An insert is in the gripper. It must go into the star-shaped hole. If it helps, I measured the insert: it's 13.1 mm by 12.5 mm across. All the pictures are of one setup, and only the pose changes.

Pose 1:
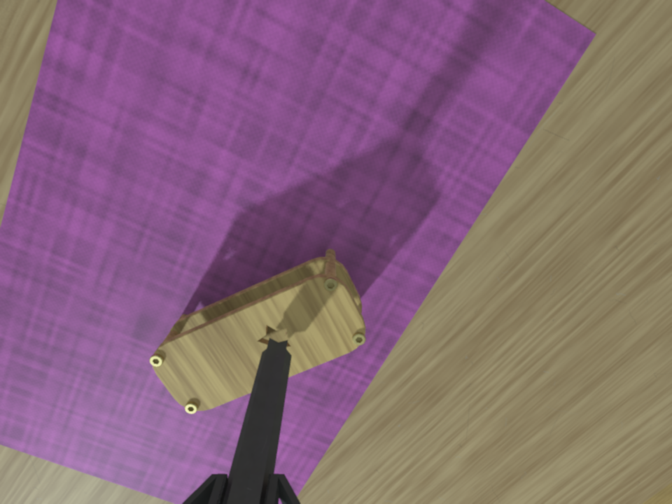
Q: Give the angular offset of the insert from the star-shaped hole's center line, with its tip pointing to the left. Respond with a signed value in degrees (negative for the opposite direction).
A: 0.0

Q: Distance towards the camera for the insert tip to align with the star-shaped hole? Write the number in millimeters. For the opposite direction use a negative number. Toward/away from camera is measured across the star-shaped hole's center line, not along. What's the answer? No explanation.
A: 1

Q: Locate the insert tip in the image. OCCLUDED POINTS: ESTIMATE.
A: (277, 348)

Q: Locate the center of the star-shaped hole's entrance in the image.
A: (274, 339)

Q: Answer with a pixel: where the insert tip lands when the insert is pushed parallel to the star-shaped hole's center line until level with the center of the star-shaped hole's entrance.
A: (279, 342)

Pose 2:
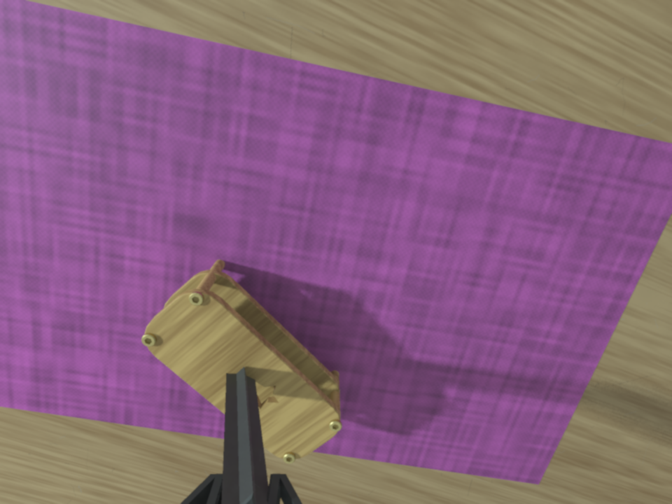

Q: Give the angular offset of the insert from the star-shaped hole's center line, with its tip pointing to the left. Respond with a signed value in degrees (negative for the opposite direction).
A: 9.1

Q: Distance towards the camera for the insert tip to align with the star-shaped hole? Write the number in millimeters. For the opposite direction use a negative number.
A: -6

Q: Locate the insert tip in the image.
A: (239, 380)

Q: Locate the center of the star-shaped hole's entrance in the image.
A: (263, 395)

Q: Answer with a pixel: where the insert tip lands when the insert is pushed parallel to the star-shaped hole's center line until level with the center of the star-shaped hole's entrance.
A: (240, 377)

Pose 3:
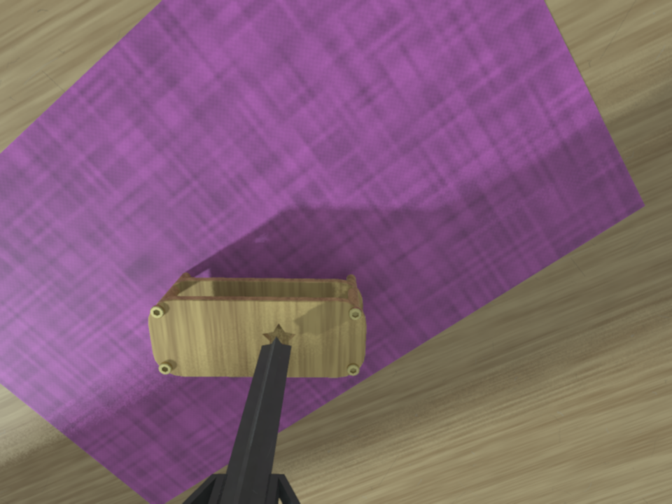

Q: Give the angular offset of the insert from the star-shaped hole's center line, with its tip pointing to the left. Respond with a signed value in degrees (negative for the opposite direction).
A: 0.0

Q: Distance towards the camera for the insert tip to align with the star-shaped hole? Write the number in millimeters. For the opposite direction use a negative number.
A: 0

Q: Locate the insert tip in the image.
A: (277, 349)

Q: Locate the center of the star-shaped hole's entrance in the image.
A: (279, 338)

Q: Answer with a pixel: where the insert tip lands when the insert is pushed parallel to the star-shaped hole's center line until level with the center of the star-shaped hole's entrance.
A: (279, 338)

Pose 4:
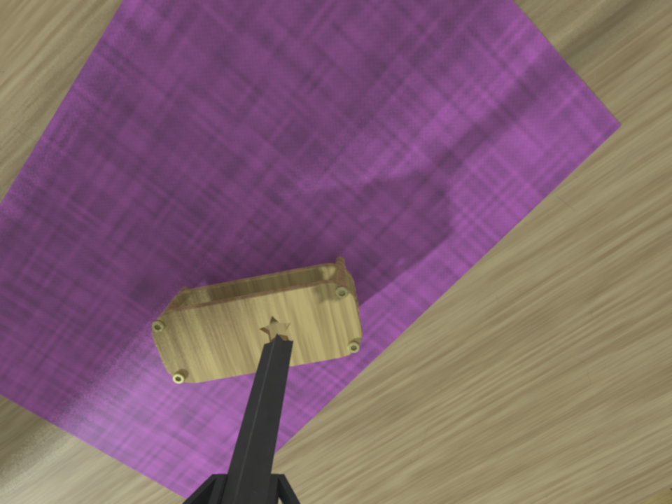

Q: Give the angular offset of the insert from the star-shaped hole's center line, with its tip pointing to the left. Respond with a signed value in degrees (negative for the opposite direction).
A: -0.3

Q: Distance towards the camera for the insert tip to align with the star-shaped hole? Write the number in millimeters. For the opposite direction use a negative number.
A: -2

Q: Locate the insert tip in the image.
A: (279, 345)

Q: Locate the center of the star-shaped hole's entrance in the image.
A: (276, 330)

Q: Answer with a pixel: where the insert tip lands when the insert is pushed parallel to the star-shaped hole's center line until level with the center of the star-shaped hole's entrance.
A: (283, 327)

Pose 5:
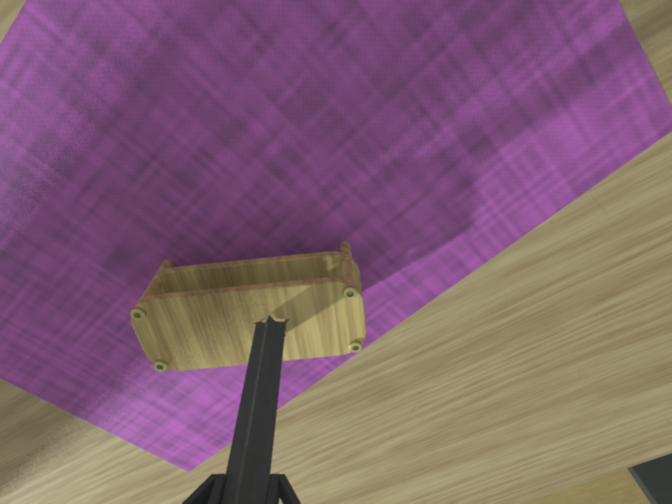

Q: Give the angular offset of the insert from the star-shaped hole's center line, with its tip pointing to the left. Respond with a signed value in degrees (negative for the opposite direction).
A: 0.2

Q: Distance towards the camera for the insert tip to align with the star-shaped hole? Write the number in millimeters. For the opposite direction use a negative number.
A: 0

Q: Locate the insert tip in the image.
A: (272, 326)

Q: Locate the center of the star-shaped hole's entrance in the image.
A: (272, 325)

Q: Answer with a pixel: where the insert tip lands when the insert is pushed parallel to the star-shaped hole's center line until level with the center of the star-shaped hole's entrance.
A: (272, 325)

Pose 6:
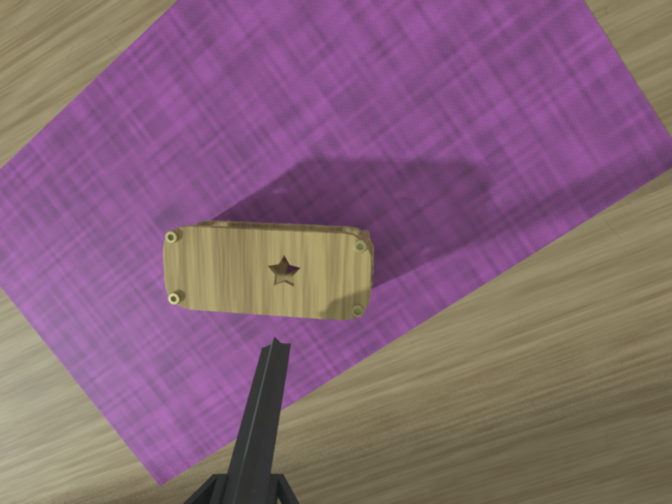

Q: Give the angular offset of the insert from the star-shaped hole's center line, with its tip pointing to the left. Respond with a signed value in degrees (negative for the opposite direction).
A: 8.0

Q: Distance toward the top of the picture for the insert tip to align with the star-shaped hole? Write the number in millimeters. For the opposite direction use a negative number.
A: 32

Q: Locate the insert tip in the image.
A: (277, 349)

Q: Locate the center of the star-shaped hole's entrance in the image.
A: (284, 272)

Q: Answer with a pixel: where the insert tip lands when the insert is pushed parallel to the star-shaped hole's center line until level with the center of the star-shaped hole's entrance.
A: (285, 337)

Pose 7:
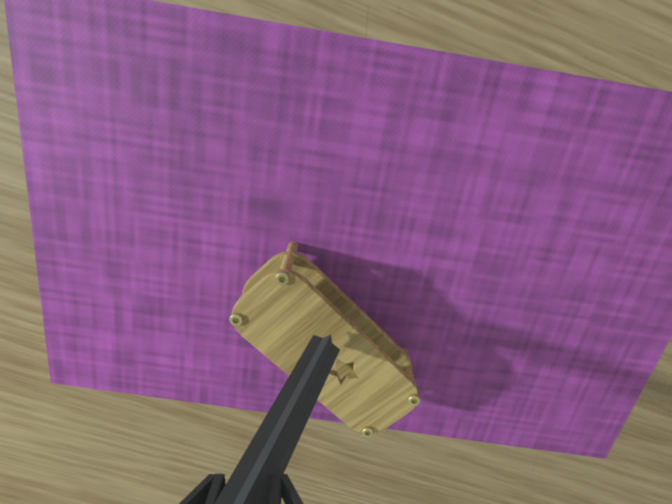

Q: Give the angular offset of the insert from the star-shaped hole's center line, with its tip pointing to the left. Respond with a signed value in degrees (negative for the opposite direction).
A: -15.1

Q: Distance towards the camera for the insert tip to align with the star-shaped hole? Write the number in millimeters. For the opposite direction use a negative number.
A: -21

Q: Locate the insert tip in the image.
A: (325, 344)

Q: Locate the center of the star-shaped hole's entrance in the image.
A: (344, 371)

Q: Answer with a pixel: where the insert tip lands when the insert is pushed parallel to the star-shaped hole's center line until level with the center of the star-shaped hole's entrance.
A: (326, 332)

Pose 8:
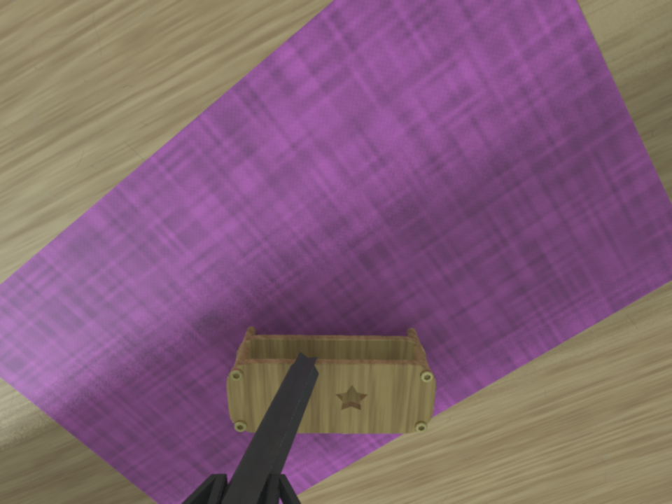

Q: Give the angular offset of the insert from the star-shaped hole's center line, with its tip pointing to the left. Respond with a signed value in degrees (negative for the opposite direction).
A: -9.8

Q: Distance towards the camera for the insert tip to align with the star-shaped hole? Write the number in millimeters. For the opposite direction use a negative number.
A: -23

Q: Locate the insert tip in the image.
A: (306, 364)

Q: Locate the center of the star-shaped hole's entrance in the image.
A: (351, 398)

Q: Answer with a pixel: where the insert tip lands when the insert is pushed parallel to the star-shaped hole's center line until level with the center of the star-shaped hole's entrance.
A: (307, 357)
